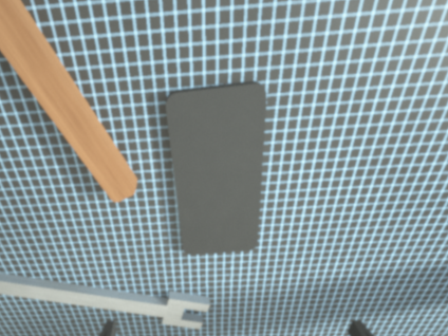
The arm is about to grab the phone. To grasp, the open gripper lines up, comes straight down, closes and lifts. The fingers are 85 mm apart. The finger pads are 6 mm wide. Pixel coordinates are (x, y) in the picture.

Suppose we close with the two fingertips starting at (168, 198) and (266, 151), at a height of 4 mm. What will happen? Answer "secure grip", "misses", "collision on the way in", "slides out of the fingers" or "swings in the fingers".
secure grip
